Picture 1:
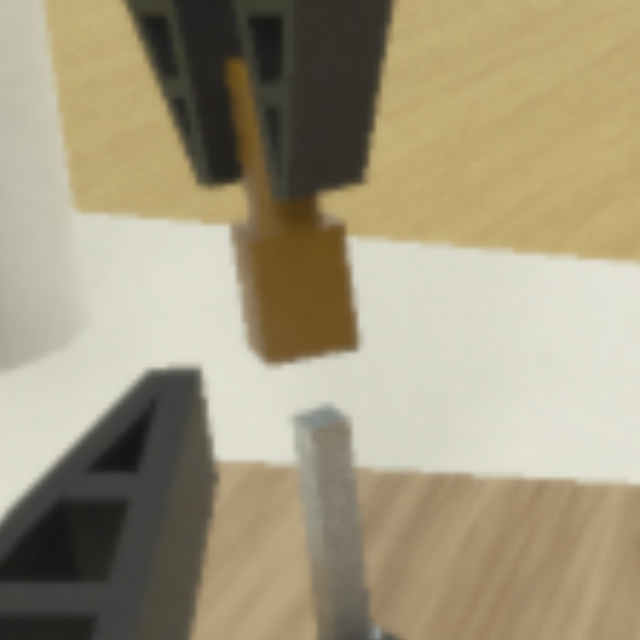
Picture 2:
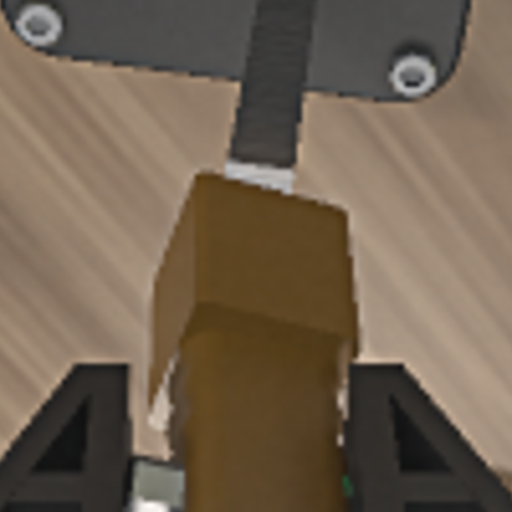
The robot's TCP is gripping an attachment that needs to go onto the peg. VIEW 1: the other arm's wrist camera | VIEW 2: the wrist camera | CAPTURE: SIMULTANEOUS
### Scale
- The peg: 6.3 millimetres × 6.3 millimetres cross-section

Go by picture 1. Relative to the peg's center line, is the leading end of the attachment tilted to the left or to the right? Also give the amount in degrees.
right, 1°
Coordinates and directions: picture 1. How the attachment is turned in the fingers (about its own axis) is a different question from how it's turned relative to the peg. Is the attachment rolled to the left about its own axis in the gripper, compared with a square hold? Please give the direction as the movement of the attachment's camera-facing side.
yes
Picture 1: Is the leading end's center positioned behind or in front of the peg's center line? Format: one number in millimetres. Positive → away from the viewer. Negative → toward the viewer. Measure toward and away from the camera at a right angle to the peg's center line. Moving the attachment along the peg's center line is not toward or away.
-0.5
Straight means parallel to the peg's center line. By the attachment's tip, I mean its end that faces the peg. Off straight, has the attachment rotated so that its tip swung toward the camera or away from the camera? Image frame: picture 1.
Toward the camera
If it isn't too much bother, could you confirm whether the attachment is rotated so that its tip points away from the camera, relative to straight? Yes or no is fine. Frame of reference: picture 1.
No
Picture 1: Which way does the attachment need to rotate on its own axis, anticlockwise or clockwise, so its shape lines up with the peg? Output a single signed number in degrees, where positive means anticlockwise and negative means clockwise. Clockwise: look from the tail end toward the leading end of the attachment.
13
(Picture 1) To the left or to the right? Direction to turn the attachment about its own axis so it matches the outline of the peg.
right
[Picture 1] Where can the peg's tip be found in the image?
[320, 416]
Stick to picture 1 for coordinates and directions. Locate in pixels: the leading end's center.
[303, 347]
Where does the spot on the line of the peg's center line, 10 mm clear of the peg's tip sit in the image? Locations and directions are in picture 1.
[313, 353]
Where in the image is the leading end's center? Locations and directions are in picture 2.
[248, 249]
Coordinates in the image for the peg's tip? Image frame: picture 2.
[256, 194]
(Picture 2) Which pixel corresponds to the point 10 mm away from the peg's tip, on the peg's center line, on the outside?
[247, 254]
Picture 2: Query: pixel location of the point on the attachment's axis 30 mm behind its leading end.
[256, 489]
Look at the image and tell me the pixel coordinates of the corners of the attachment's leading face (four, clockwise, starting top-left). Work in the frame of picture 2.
[197, 166], [350, 208], [296, 327], [149, 289]
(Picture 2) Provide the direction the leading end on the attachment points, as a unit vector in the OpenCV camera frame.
[0.00, -0.64, 0.77]
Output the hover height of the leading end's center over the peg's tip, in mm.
11.1 mm
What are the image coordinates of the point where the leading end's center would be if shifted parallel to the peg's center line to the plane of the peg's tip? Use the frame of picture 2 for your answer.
[259, 182]
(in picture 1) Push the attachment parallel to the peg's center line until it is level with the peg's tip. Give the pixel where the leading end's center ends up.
[311, 419]
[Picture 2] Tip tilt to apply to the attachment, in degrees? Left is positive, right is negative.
-7°
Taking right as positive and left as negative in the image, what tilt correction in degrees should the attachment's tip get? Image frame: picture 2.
7°
